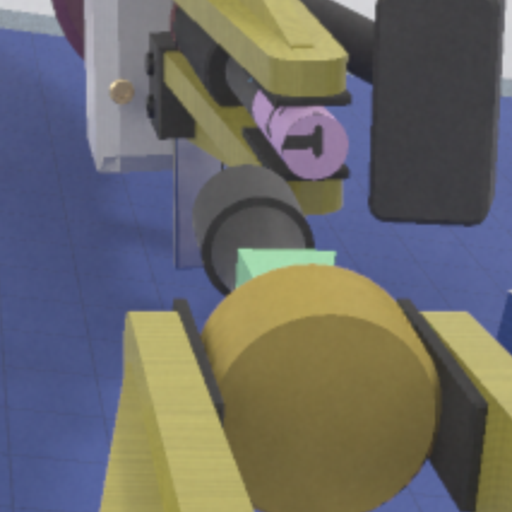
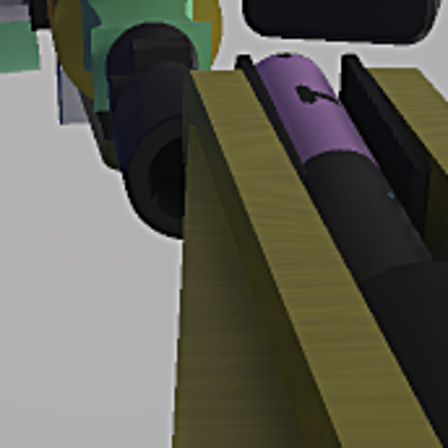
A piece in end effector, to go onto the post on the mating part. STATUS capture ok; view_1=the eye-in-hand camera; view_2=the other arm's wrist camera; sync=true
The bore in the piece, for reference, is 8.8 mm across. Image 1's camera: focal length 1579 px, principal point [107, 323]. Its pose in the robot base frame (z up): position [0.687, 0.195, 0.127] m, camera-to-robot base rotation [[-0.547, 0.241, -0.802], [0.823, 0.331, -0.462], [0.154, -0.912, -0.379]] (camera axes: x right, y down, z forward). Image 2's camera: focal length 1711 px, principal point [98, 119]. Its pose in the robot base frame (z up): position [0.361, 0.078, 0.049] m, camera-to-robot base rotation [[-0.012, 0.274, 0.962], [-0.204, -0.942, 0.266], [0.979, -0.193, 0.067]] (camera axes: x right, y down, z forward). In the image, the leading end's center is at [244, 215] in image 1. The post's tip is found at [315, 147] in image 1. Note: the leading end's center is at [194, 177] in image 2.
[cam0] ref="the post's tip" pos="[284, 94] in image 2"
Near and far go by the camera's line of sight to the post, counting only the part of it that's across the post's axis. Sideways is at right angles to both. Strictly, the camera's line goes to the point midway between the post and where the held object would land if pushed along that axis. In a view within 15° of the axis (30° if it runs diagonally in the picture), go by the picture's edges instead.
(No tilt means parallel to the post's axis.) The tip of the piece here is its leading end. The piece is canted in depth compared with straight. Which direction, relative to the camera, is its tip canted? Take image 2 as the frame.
Toward the camera

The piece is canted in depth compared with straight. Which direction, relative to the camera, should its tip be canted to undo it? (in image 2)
Away from the camera

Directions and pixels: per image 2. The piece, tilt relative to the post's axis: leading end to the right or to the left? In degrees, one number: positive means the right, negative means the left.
1

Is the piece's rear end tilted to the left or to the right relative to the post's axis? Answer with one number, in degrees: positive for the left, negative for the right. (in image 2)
1

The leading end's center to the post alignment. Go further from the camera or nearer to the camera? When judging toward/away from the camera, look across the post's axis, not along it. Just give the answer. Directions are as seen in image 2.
nearer

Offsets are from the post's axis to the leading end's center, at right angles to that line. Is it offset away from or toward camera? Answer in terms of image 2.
Away
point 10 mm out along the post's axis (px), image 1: [332, 167]
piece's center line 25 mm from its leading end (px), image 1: [269, 280]
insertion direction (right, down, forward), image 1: [-0.08, -0.34, 0.94]
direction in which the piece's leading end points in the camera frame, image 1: [-0.03, -0.34, 0.94]
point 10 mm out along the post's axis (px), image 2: [265, 58]
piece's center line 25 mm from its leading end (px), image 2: [163, 96]
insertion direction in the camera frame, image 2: [0.08, 0.37, -0.93]
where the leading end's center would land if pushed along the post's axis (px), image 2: [197, 187]
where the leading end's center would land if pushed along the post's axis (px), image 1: [241, 210]

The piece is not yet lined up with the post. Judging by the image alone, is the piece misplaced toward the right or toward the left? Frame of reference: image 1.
Toward the left

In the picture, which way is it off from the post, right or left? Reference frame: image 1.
left
